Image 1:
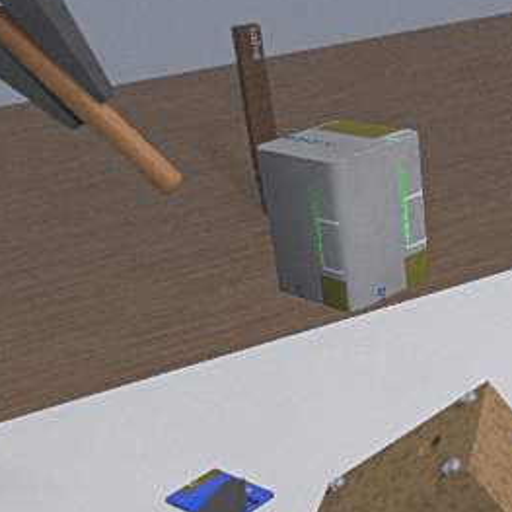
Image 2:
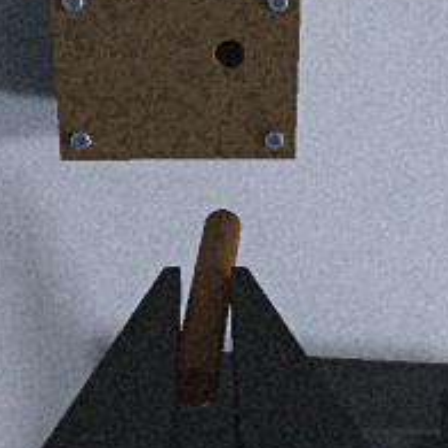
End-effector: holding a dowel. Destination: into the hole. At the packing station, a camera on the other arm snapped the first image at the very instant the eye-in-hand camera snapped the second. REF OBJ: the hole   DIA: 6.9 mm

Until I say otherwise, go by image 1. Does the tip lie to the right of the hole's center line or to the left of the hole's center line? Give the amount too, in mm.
Left, 4.7 mm
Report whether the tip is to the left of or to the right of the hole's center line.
Left
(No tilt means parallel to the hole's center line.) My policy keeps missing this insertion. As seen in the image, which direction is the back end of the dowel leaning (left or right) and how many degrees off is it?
Left, 5 degrees
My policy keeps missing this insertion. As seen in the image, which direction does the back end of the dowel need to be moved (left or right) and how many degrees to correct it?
Right, 5 degrees
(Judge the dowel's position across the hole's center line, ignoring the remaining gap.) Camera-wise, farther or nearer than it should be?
Nearer
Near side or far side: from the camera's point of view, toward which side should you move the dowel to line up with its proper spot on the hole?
Far side
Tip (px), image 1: [175, 188]
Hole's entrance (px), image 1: [429, 445]
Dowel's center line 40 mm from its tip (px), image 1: [34, 54]
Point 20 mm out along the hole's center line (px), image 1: [380, 389]
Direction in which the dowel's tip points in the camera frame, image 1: [0.70, 0.65, 0.29]
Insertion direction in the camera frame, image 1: [0.63, 0.70, 0.33]
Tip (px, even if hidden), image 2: [223, 224]
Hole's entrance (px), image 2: [228, 54]
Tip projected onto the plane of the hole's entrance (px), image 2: [217, 75]
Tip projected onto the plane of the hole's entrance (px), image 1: [418, 460]
